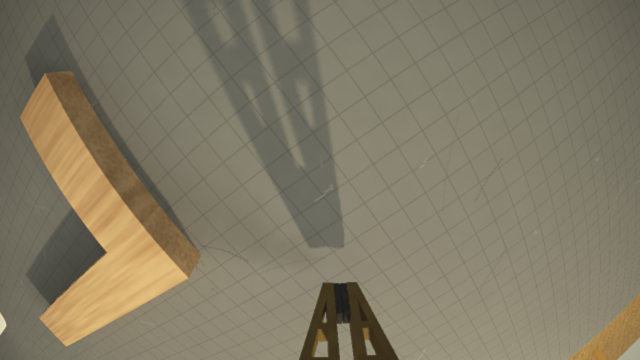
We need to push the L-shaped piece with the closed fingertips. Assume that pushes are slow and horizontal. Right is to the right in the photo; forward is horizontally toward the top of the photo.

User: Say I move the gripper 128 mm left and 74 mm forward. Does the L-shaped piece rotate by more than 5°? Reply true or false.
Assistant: true

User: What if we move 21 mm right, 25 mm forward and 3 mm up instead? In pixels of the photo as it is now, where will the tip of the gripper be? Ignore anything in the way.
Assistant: [401, 236]
